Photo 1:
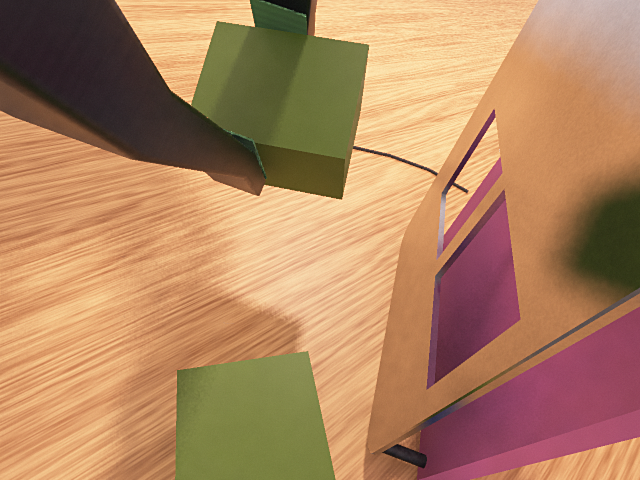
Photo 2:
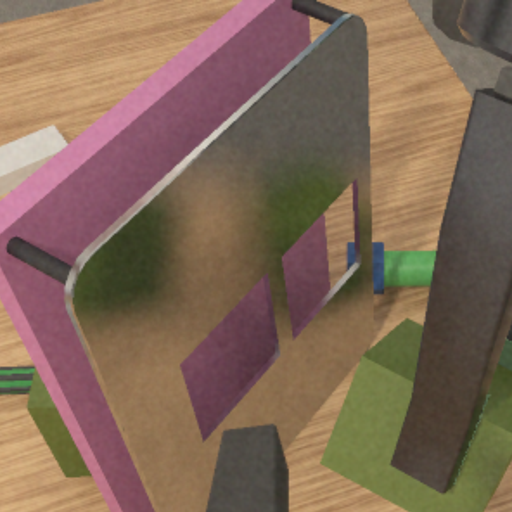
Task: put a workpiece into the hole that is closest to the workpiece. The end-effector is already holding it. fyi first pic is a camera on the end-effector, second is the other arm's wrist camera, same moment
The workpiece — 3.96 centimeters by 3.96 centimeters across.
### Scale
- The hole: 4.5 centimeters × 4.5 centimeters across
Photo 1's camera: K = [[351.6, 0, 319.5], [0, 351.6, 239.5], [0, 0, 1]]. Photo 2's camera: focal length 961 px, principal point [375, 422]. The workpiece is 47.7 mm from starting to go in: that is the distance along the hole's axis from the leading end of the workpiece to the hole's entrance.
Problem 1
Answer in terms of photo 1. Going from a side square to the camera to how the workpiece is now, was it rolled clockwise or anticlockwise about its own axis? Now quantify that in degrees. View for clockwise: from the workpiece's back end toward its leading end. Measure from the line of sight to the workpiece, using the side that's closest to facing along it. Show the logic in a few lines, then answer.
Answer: Across its leading end, its midline runs from [343, 182] to [364, 83]
Square to the camera, that would run from [344, 185] to [365, 72]
So it's rolled about 28° anticlockwise
=> anticlockwise, 28°

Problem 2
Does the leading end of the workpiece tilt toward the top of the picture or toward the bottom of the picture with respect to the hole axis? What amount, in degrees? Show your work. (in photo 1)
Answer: Leading end at [354, 131]
50 mm back along its center line: [222, 108]
If it were straight, that would be at [226, 87]
The difference has a component of 21.6 px toward the bottom of the picture
At about 2.82 px/mm, that's 21.6 / 2.82 = 7.7 mm
Its back end leans asin(7.7 / 50) = 9° that way, so its leading end points toward the top of the picture
=> up, 9°

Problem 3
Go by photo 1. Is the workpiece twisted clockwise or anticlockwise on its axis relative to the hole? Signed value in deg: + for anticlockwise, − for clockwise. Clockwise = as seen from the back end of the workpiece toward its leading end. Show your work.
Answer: Across its leading end, its midline runs from [343, 182] to [364, 83]
Matched to the hole, that would run from [346, 162] to [360, 106]
So it's rolled about 32° clockwise
=> -32

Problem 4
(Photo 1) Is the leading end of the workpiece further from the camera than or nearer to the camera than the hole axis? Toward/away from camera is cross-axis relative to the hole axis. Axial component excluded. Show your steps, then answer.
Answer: Photo 1: leading end at [354, 131], hole at [465, 185]
Photo 2: leading end at [364, 388], hole at [234, 359]
Let g be the gap along the axis, d the offset away from photo 1's camera, and s the offset downward in photo 1
s ≈ -5.0 mm
In photo 1 it looks 42.6 mm out along the axis: 0.96 g + 0.27 d = 42.6
In photo 2 it looks -11.6 mm across the axis (down is positive): 1.0 d - 0.06 s = -11.6
Solving: g = 47.7 mm, d = -11.9 mm
=> nearer

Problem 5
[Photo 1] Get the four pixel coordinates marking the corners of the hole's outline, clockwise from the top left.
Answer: [494, 107], [502, 172], [436, 260], [441, 192]

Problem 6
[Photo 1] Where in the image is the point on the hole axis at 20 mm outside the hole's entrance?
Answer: [416, 168]

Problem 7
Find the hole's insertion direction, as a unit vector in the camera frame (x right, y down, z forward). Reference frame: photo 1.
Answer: [0.94, 0.34, -0.04]

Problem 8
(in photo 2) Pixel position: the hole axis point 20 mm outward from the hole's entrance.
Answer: [282, 385]

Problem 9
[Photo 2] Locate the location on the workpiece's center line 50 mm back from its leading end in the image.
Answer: [505, 462]

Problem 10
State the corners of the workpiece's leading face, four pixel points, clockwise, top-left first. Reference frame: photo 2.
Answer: [361, 355], [406, 317], [366, 416], [319, 463]

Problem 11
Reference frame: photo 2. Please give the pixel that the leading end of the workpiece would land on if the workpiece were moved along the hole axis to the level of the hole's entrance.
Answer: [244, 325]

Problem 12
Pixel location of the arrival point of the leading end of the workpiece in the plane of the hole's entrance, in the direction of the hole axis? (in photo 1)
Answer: [479, 175]

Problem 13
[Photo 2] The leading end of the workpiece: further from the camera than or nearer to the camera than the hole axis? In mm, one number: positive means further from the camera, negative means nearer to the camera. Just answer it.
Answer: -5.5

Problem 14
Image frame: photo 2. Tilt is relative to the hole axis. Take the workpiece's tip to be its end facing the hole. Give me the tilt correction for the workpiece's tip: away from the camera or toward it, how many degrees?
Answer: Away from the camera, 9°

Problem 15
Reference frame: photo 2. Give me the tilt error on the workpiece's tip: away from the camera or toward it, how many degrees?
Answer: Toward the camera, 9°
